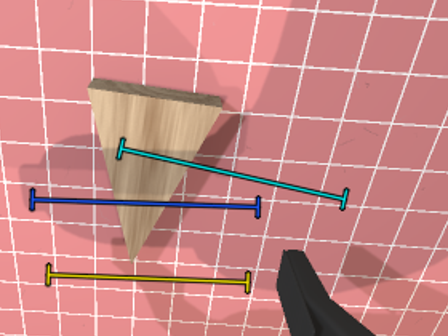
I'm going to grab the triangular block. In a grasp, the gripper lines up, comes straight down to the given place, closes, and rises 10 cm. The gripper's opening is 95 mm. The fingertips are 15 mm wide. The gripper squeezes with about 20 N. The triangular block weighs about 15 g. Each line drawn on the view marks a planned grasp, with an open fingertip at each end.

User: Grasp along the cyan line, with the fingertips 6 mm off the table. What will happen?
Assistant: A finger hits the triangular block on the way in.
